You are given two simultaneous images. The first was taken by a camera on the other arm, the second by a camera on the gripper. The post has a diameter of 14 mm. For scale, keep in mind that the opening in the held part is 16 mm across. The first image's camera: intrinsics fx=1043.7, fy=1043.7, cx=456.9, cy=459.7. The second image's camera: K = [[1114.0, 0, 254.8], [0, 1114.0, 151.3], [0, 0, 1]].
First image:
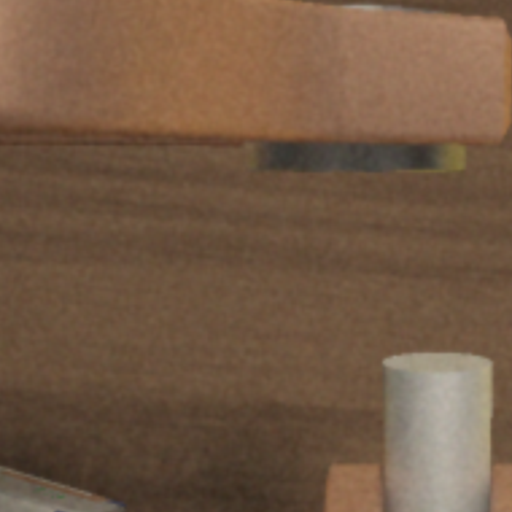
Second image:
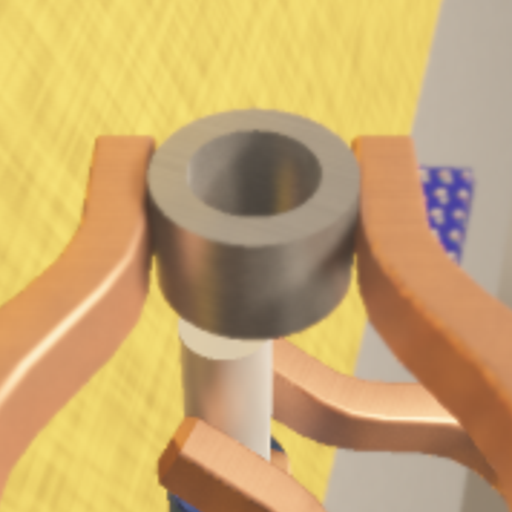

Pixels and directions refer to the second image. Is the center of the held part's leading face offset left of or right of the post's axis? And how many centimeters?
0.40 cm right
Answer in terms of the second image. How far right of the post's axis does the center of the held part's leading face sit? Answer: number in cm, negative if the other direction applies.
0.40
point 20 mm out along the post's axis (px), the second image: (223, 224)
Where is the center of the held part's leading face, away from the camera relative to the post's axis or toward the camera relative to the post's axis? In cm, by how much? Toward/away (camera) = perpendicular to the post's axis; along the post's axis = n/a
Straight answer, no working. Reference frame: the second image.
1.19 cm toward
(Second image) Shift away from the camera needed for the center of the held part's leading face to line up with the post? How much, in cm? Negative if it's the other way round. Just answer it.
1.19
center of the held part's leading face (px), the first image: (356, 171)
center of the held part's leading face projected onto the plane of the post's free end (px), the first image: (360, 374)
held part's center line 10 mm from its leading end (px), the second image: (254, 208)
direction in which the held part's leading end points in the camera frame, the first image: [-0.01, 0.96, 0.27]
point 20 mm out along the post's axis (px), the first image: (437, 201)
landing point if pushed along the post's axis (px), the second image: (253, 387)
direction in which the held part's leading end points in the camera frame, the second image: [0.00, 0.78, 0.63]
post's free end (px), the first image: (437, 362)
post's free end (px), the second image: (225, 323)
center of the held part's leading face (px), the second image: (254, 267)
